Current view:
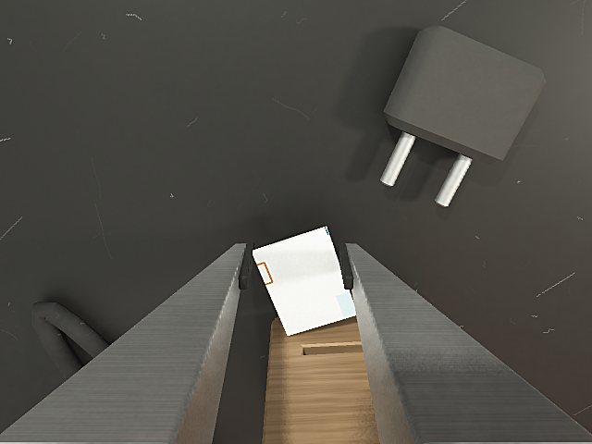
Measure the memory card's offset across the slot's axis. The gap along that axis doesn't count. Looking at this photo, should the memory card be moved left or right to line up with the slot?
It should be moved right.
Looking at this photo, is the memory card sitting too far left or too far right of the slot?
It's sitting too far left.
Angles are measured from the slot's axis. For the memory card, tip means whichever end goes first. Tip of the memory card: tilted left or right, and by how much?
Right by 16.4°
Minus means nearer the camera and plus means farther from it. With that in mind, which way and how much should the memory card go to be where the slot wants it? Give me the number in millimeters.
-6.5 mm
